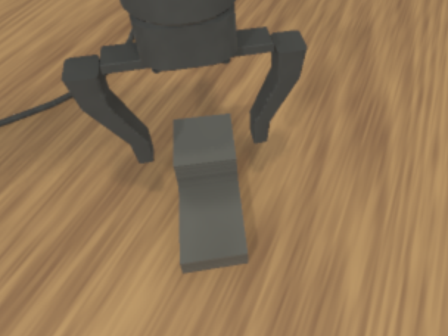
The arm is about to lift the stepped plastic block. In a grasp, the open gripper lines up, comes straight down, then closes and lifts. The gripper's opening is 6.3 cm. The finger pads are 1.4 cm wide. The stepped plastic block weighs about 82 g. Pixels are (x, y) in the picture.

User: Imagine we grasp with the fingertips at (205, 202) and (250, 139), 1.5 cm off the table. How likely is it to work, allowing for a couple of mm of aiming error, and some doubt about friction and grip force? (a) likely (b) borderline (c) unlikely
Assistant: c
